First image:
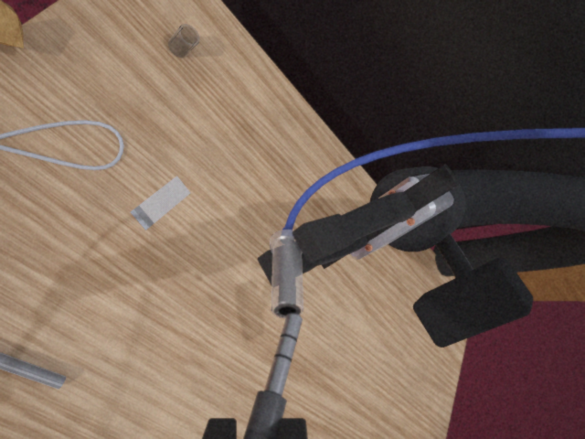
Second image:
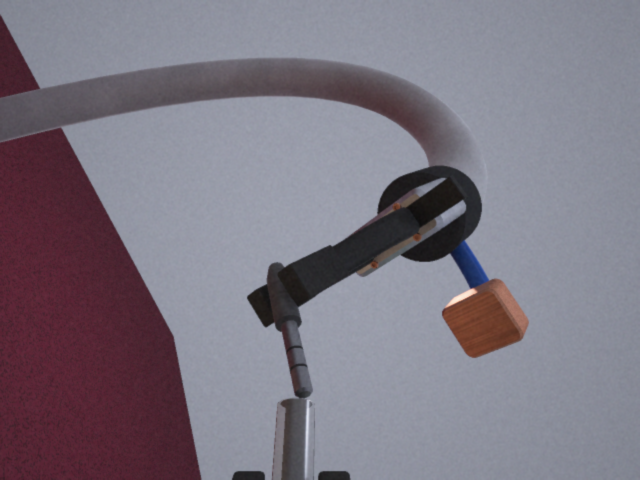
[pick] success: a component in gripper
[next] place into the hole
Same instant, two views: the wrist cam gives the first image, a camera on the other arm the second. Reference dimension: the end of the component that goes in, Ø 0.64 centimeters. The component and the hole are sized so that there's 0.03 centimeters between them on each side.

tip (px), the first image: [295, 315]
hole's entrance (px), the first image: [287, 311]
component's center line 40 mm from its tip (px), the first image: [262, 429]
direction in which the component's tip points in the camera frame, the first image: [0.26, -0.75, 0.61]
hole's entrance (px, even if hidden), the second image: [296, 404]
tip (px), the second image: [304, 394]
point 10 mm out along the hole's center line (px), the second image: [297, 374]
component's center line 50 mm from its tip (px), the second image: [280, 286]
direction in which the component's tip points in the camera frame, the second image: [0.23, 0.63, -0.74]
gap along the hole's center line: 0.0025 m
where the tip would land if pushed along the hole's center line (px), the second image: [304, 402]
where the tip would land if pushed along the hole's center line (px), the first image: [295, 309]
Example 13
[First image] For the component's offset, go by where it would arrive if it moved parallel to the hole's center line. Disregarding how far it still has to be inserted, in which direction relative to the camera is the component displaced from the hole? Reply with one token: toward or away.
toward
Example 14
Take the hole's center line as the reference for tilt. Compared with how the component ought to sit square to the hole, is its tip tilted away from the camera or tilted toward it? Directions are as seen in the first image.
Toward it
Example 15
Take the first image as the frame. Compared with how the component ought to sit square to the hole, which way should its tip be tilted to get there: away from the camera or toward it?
Away from the camera
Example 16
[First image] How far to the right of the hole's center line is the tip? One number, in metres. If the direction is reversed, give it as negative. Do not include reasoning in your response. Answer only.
0.0030
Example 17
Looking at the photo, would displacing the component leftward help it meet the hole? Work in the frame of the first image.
Yes
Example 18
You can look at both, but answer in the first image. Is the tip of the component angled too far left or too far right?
Too far right
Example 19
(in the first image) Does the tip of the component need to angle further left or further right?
Further left
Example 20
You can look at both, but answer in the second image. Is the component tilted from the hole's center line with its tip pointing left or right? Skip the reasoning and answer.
right
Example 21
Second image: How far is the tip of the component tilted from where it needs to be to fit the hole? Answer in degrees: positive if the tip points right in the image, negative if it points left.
+13°
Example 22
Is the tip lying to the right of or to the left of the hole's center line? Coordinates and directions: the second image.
right
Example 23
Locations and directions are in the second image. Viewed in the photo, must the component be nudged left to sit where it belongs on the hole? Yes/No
Yes
